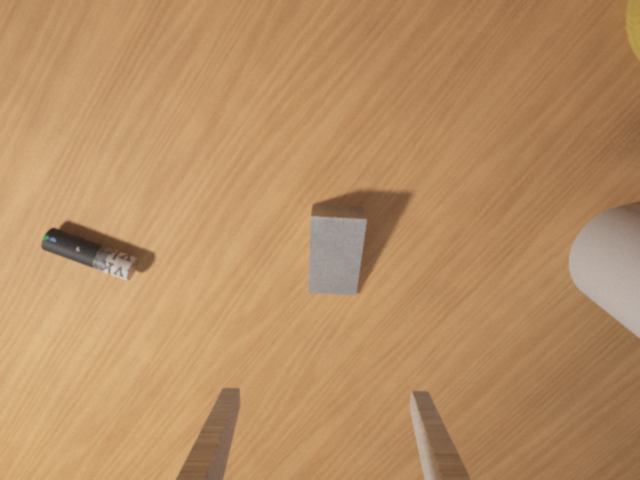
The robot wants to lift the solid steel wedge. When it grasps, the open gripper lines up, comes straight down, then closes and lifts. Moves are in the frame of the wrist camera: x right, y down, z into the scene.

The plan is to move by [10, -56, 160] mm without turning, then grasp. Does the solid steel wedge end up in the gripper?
Yes

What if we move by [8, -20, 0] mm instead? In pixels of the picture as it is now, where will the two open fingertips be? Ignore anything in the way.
[261, 340] and [431, 343]

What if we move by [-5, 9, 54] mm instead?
[249, 375] and [378, 377]
